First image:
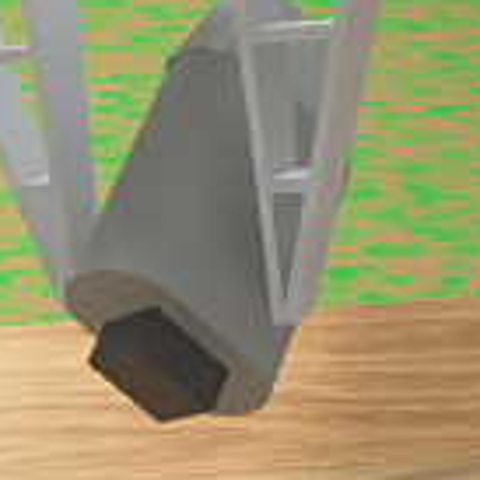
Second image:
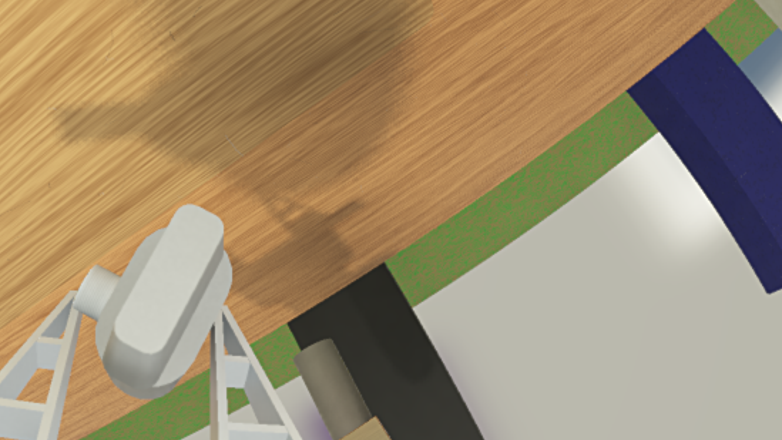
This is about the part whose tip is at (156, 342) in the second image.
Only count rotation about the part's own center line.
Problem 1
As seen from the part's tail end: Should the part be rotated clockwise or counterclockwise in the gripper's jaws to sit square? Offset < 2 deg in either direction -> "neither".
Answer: counterclockwise
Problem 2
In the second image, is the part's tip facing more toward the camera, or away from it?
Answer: away
